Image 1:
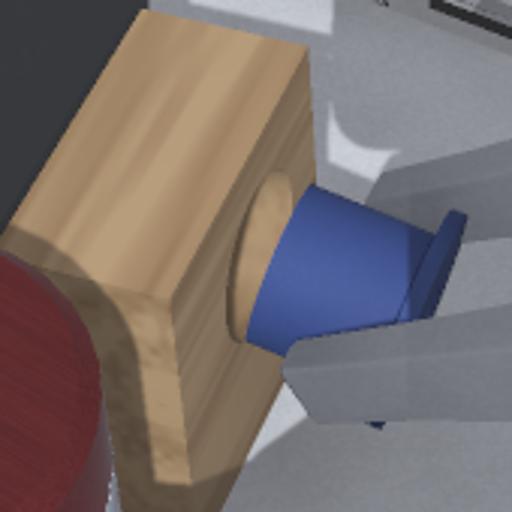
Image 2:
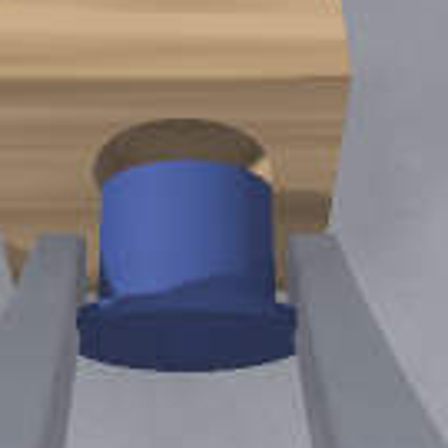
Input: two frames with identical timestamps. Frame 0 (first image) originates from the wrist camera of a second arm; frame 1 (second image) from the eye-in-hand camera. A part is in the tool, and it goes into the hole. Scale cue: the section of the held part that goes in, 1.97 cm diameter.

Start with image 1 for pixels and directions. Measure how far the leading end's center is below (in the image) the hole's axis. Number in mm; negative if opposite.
0.3

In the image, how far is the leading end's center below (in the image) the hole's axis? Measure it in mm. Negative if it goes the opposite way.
0.3

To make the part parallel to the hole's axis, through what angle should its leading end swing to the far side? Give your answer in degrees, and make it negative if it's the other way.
10

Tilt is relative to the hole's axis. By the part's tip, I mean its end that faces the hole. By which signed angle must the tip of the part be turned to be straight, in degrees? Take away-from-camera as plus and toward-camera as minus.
+10°

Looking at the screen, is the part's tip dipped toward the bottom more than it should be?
No

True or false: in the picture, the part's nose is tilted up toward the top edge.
True

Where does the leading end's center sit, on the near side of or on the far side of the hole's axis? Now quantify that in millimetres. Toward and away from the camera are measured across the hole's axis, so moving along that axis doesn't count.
Far side, 1.1 mm

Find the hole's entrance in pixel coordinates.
(259, 255)

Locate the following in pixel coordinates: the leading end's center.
(280, 263)

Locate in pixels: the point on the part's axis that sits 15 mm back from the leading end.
(400, 312)

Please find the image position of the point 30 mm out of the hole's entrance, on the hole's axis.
(507, 316)

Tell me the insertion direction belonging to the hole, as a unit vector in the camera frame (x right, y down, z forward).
[-0.95, -0.22, 0.23]

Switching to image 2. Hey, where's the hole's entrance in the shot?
(182, 174)

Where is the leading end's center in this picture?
(186, 195)

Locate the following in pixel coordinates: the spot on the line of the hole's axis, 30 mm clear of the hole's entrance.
(183, 409)

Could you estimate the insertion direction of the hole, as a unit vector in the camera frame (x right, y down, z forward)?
[-0.03, -0.68, 0.73]

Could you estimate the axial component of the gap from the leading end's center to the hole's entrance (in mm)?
2.3 mm

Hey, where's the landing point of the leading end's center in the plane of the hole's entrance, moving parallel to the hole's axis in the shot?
(186, 179)

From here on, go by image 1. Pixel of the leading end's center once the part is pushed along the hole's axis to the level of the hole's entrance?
(261, 258)

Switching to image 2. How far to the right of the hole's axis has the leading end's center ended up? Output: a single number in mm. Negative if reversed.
0.5
